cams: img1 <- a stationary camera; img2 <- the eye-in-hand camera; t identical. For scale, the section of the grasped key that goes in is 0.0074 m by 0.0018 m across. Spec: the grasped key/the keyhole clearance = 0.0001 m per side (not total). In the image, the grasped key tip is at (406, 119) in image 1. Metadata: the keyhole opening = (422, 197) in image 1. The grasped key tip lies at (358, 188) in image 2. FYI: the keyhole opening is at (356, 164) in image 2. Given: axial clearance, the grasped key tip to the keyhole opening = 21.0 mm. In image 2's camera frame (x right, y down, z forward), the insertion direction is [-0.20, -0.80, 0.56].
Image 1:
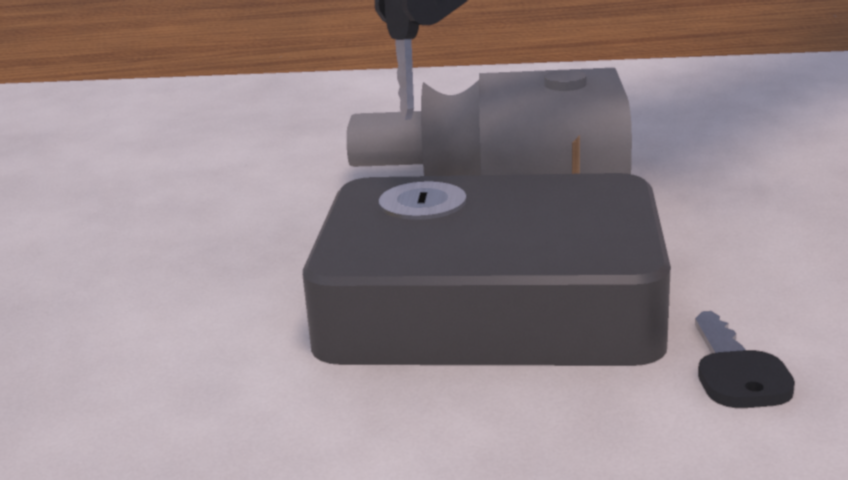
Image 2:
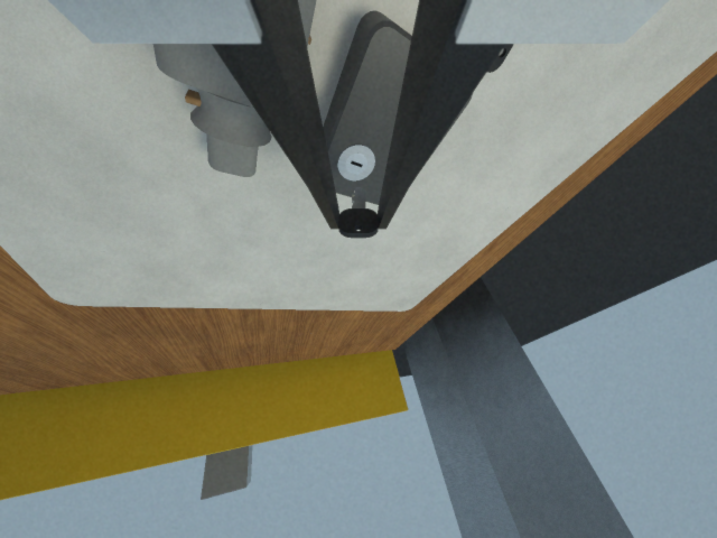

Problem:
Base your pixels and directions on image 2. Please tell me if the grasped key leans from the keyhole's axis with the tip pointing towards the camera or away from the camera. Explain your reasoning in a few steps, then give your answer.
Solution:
Tip at (358, 188)
30 mm back along its center line: (358, 223)
If it were straight, that would be at (370, 226)
The difference has a component of 6.2 px towards the camera
At about 1.47 px/mm, that's 6.2 / 1.47 = 4.2 mm
Its tail end leans asin(4.2 / 30) = 8° that way, so its tip points away from the camera
=> away

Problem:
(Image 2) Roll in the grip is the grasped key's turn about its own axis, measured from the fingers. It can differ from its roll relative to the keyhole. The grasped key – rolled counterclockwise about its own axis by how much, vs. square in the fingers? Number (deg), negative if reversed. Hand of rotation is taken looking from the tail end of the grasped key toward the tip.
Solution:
0

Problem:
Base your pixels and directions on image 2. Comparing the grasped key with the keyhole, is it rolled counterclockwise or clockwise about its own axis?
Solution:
counterclockwise

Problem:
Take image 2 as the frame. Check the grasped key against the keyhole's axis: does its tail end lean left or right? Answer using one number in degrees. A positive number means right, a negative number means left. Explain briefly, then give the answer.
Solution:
Tip at (358, 188)
30 mm back along its center line: (358, 223)
If it were straight, that would be at (370, 226)
The difference has a component of 10.1 px left
At about 2.09 px/mm, that's 10.1 / 2.09 = 4.8 mm
Its tail end leans asin(4.8 / 30) = 9° that way, so its tip points right
=> -9

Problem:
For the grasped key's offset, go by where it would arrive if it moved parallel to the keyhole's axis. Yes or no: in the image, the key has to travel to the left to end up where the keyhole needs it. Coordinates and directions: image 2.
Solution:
No

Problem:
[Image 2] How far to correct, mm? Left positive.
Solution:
-3.5 mm
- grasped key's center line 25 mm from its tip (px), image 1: (402, 19)
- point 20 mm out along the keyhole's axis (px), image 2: (363, 184)
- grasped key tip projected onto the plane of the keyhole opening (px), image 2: (351, 167)
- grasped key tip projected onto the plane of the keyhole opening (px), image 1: (411, 195)
